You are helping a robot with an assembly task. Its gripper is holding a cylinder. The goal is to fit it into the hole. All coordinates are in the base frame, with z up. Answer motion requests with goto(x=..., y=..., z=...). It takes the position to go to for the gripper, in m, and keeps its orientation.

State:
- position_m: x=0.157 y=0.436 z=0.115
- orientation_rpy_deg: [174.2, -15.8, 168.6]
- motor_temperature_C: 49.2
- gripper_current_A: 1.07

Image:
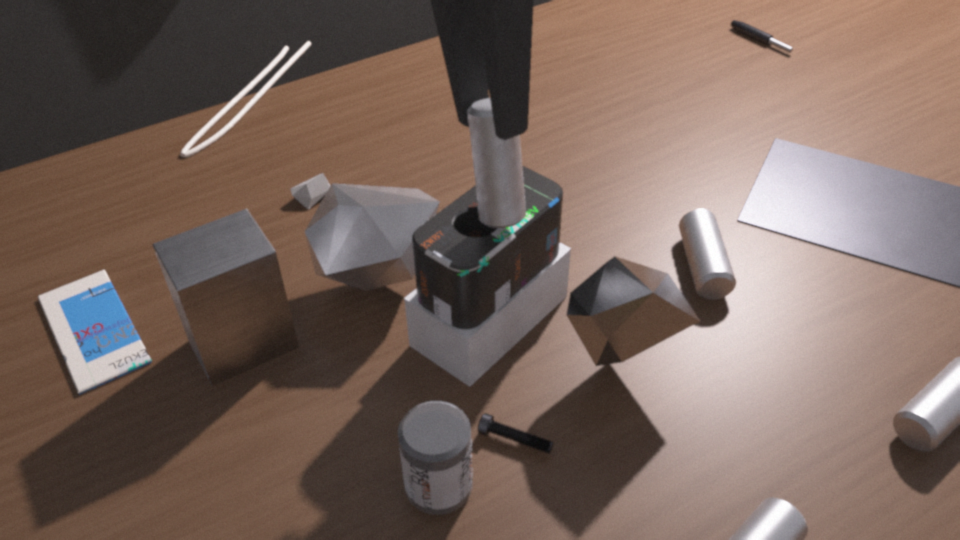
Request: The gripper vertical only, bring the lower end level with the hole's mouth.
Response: goto(x=0.157, y=0.436, z=0.109)
